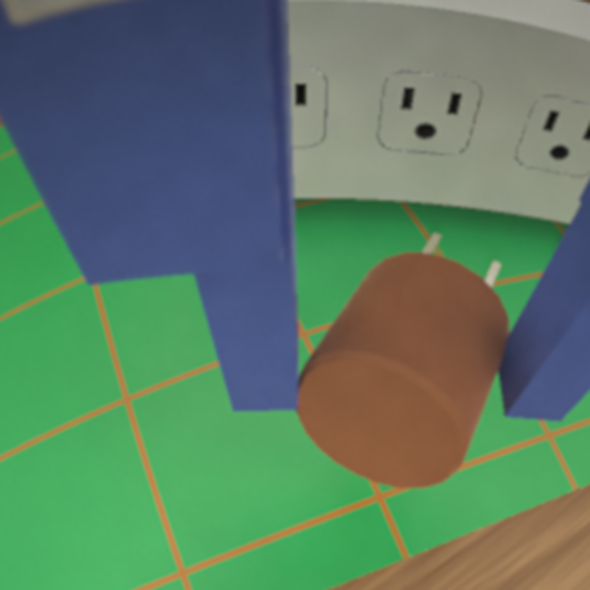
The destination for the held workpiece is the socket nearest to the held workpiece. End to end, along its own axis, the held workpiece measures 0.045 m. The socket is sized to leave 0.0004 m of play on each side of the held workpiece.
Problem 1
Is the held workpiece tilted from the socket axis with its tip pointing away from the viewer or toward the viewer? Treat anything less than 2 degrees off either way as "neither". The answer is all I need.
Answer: away

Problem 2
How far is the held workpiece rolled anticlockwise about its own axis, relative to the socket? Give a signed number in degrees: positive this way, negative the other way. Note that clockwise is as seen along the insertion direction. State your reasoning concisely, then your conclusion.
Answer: Across its tip, its midline runs from (423, 261) to (486, 291)
Matched to the socket, that would run from (423, 264) to (487, 289)
So it's rolled about 5° clockwise
Answer: -5

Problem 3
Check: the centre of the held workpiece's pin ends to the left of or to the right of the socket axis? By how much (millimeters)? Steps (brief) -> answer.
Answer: Tip at (455, 276), socket at (428, 115)
Gap along the axis ≈ 65.0 mm
Pushed straight in, it lands at (419, 110)
Its miss has a component of 7.3 px to the left
Scale that way ≈ 3.63 px/mm
Offset = 7.3 / 3.63 = 2.0 mm
Answer: left, 2.0 mm

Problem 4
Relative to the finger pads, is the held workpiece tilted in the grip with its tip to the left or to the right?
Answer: right

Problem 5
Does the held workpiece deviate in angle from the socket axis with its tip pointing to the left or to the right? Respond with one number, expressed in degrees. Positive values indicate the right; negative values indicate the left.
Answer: 20

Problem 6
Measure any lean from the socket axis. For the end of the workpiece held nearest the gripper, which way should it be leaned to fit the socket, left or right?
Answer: right
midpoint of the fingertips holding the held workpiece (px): (401, 385)
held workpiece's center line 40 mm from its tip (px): (387, 407)
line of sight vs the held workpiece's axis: 37 degrees
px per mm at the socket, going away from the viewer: 2.8
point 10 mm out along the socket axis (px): (433, 134)
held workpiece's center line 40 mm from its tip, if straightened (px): (479, 453)
